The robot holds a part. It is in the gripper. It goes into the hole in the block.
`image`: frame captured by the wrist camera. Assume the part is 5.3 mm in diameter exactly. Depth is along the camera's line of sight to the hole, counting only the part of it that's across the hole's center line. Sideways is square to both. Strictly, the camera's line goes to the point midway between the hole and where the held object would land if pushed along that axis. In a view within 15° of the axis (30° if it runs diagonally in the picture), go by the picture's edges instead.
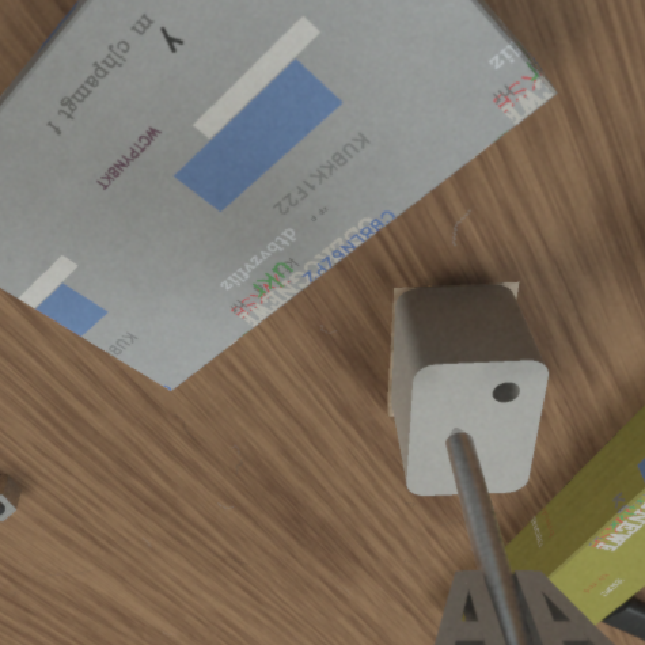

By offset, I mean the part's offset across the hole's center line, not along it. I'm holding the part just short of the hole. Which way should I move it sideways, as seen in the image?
Right.

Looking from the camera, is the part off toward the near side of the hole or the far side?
Near side

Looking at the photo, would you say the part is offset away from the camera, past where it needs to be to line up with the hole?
No
